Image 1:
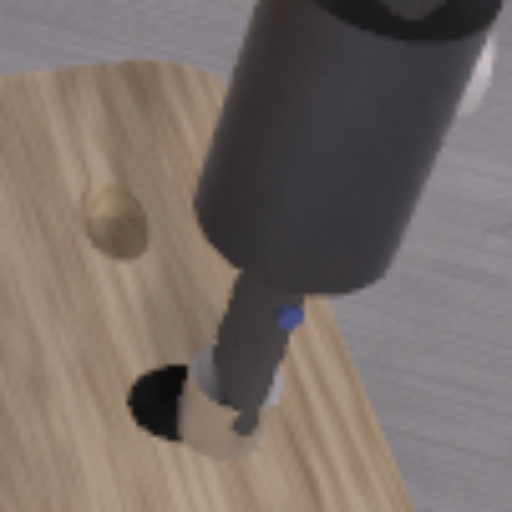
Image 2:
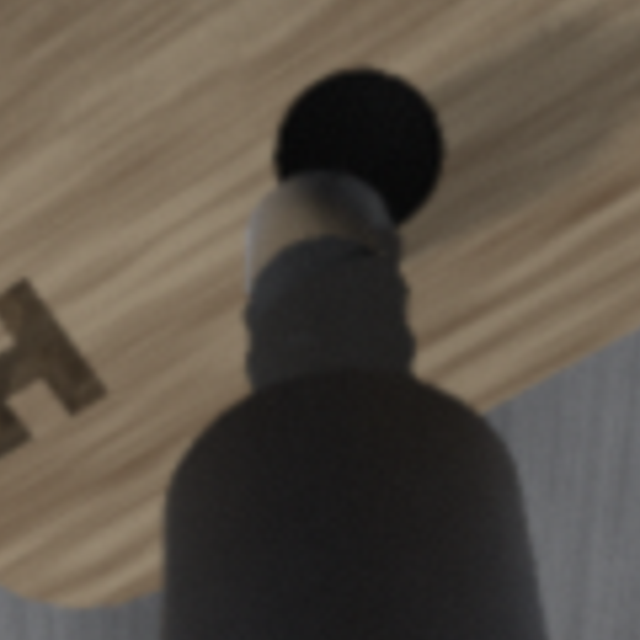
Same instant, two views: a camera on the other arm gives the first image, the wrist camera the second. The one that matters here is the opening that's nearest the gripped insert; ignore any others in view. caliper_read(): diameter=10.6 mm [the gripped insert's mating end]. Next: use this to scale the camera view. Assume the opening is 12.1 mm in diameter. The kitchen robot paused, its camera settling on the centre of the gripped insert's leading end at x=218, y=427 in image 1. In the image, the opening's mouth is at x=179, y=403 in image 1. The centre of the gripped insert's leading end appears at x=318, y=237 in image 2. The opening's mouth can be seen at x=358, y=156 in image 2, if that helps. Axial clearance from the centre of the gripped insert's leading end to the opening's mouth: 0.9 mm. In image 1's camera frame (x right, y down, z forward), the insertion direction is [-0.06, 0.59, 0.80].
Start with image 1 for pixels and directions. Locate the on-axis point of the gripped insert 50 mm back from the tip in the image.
x=342, y=95
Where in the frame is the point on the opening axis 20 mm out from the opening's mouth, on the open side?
x=196, y=280
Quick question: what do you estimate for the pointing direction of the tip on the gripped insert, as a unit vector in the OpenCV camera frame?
[-0.21, 0.59, 0.78]
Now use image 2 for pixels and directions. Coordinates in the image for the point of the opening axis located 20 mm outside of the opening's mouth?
x=361, y=276
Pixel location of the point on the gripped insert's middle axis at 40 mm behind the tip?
x=347, y=598
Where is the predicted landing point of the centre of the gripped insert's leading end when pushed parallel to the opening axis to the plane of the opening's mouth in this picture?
x=318, y=232
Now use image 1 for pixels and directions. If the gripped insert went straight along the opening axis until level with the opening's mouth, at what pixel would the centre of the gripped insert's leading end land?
x=217, y=432
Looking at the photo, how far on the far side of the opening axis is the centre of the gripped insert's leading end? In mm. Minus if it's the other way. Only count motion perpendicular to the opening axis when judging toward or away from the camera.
-3.7
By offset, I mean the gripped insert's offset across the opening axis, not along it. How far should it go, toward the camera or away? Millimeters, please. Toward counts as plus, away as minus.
-3.7 mm
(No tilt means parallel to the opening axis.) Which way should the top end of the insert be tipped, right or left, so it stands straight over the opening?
It should be tipped left.
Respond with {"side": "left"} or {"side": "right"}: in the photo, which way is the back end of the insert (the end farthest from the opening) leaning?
{"side": "right"}
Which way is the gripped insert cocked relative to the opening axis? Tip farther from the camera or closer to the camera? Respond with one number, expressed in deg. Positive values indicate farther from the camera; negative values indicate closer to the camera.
-1
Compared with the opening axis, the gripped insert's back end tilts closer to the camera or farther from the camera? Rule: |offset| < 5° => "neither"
neither
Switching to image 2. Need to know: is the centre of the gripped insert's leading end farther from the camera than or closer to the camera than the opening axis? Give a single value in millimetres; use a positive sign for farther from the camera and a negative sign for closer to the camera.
5.3
